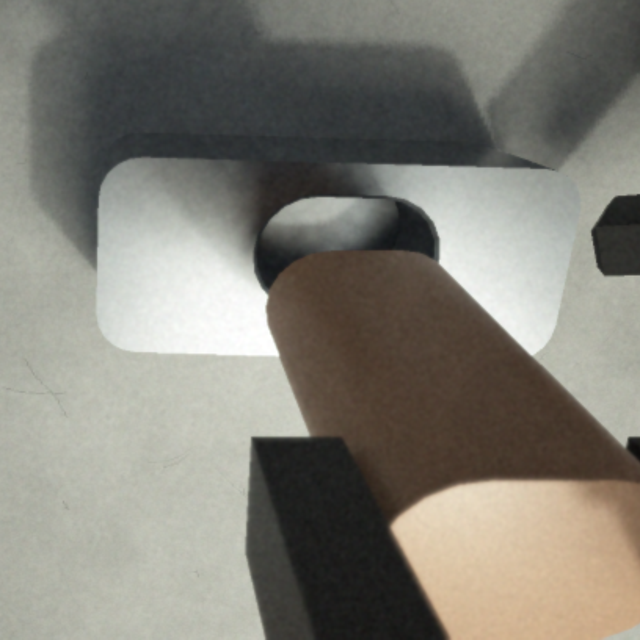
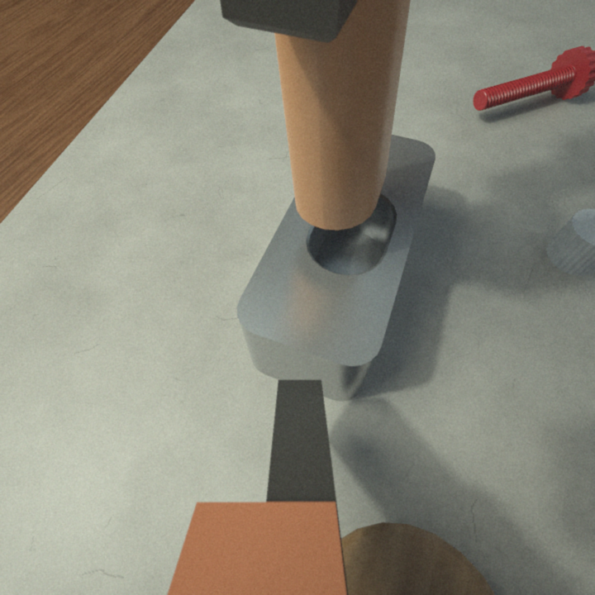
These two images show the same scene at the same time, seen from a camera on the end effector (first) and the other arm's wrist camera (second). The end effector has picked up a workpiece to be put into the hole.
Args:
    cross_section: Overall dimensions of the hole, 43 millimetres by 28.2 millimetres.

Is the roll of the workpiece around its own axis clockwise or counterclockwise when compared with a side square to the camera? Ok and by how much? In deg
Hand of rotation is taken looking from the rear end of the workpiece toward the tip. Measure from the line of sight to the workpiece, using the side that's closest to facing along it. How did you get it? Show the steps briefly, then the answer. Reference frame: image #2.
Across its tip, its midline runs from (304, 178) to (380, 191)
Square to the camera, that would run from (302, 185) to (381, 184)
So it's rolled about 15° clockwise
Final answer: clockwise, 15 degrees
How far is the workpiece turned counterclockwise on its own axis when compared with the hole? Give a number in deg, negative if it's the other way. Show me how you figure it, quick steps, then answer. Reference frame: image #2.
Across its tip, its midline runs from (304, 178) to (380, 191)
Matched to the hole, that would run from (305, 177) to (380, 192)
So it's rolled about 2° counterclockwise
Final answer: +2
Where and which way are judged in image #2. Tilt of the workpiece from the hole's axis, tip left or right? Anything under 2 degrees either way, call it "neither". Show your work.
Tip at (341, 184)
30 mm back along its center line: (343, 99)
If it were straight, that would be at (351, 100)
The difference has a component of 8.5 px left
At about 3.64 px/mm, that's 8.5 / 3.64 = 2.3 mm
Its rear end leans asin(2.3 / 30) = 4° that way, so its tip points right
Final answer: right
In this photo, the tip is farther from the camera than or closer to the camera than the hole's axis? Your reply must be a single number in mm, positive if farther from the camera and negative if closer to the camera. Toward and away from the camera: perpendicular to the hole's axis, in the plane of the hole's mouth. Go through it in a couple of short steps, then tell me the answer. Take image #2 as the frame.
Image #2: tip at (341, 184), hole at (352, 227)
Image #1: tip at (359, 307), hole at (346, 256)
Let g be the gap along the axis, d the offset away from image #2's camera, and s the offset to the right in image #2
s ≈ -6.0 mm
In image #2 it looks 13.7 mm out along the axis: 0.67 g + 0.74 d + 0.02 s = 13.7
In image #1 it looks 10.4 mm out along the axis: 0.4 g - 0.52 d - 0.76 s = 10.4
Solving: g = 17.9 mm, d = 2.5 mm
Final answer: +2.5
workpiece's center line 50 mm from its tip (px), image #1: (448, 441)
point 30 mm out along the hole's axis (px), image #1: (386, 299)
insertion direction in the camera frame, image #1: [0.00, -0.31, 0.95]
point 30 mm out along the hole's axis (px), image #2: (363, 162)
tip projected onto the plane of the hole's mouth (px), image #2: (337, 220)
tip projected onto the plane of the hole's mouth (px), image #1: (338, 280)
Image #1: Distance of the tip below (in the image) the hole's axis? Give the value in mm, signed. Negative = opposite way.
+6.3
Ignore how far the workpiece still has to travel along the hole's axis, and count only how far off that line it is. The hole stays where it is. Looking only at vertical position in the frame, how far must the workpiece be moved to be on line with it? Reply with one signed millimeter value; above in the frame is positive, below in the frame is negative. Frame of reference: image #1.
+6.3 mm
